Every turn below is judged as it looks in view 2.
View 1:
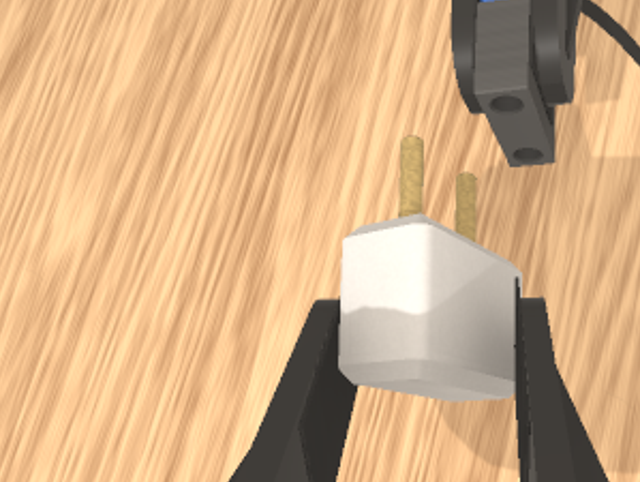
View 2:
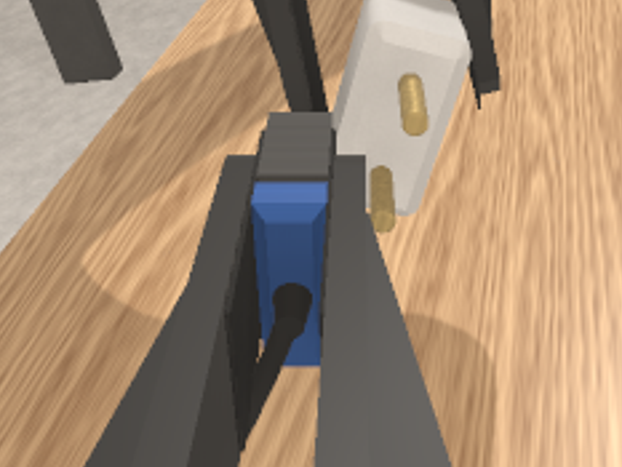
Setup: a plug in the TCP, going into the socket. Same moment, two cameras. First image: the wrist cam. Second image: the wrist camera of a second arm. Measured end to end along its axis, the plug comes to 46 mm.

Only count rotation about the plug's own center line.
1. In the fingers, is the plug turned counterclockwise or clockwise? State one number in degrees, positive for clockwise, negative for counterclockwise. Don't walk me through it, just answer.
+30

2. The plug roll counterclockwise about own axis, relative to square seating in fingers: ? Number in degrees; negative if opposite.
-30
